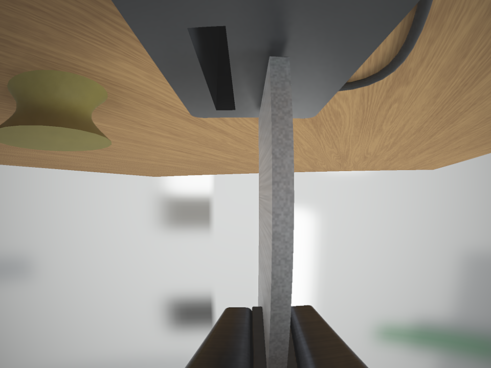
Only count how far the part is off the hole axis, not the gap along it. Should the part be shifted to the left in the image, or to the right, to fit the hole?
It should be shifted to the left.
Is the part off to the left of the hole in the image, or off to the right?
It's off to the right.
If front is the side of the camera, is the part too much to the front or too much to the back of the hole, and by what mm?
Too much to the back, 5.1 mm.
